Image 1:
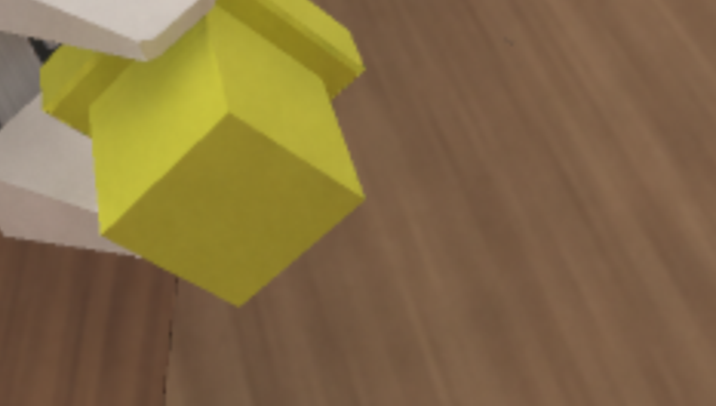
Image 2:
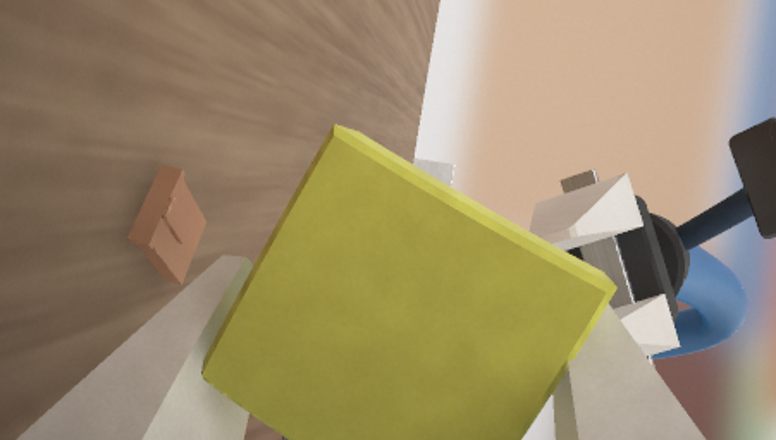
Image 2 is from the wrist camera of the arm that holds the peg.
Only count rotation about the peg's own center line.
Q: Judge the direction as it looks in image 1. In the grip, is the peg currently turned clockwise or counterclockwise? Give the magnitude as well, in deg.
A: Counterclockwise, 30°

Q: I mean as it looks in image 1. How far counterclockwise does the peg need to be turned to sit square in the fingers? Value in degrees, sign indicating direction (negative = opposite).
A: -30

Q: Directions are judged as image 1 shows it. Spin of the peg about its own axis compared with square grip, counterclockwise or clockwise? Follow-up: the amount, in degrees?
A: Counterclockwise, 30°

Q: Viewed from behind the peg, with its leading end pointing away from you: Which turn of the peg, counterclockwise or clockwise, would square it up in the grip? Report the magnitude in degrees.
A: Counterclockwise, 30°

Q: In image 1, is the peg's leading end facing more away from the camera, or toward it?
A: Toward
